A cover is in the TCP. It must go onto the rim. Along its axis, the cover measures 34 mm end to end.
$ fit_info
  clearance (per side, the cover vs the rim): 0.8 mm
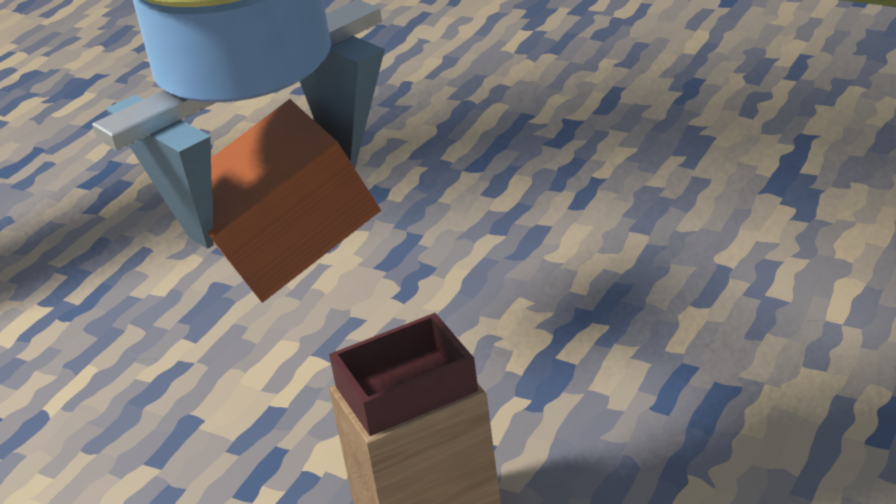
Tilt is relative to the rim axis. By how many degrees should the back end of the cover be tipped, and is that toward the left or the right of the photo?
19°, toward the right.
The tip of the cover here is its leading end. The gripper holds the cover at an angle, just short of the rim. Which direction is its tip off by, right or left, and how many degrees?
Right, 19 degrees
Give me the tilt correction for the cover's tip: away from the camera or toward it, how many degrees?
Toward the camera, 6°
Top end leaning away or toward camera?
toward
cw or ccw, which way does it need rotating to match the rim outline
cw
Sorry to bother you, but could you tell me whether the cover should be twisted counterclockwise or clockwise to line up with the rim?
Clockwise
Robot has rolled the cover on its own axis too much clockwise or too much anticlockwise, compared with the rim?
anticlockwise
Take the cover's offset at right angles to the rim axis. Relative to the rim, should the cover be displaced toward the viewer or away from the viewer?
Away from the viewer
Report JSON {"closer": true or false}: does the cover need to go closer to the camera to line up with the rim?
{"closer": false}
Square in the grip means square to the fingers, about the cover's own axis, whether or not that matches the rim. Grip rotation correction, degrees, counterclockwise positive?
+14°
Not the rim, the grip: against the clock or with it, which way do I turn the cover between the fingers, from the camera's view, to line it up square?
against
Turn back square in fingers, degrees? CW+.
-14°
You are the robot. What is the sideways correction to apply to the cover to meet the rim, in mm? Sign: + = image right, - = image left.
+27.8 mm
